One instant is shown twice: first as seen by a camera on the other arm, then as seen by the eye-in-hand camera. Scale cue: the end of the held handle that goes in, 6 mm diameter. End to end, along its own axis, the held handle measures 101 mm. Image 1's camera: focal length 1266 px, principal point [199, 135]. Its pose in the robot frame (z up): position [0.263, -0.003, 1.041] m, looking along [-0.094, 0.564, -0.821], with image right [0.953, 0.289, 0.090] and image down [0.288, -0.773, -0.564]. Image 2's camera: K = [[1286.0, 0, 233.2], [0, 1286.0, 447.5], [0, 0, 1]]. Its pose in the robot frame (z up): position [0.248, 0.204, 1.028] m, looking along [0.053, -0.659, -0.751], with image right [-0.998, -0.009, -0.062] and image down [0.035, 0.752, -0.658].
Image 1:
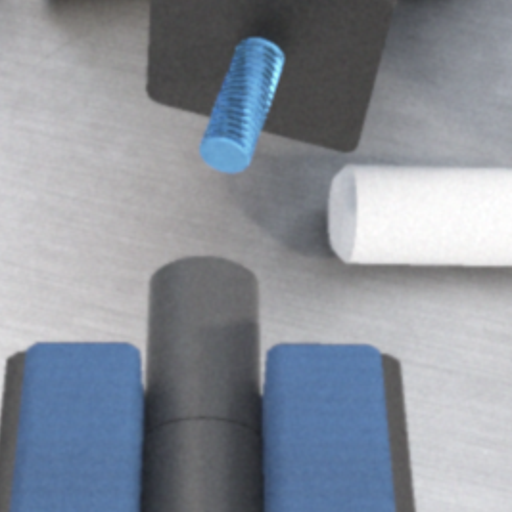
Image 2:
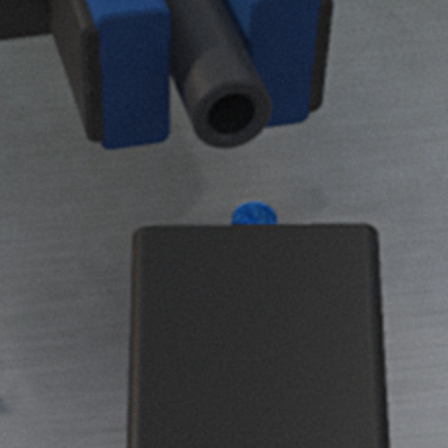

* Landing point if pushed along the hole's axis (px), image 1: [224, 295]
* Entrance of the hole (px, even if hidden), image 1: [203, 283]
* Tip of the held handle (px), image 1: [223, 156]
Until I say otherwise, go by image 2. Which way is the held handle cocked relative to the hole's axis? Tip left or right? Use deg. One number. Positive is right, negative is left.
15
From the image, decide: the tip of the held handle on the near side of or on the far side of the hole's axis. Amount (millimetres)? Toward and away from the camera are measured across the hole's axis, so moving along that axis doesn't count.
1 mm to the far side
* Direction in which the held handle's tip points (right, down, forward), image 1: [-0.28, 0.74, -0.62]
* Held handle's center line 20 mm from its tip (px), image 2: [255, 334]
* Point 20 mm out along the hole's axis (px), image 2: [276, 212]
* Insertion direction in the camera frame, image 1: [-0.01, 0.79, -0.62]
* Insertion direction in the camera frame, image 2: [-0.27, -0.75, 0.60]
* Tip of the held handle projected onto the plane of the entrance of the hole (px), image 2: [217, 133]
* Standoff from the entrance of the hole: 18 mm
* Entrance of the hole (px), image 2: [233, 116]
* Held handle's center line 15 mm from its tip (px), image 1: [257, 62]
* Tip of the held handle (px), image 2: [254, 217]
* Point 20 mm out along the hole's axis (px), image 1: [204, 128]
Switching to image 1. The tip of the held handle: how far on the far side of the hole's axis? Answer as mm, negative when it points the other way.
2
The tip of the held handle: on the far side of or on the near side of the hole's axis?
Far side
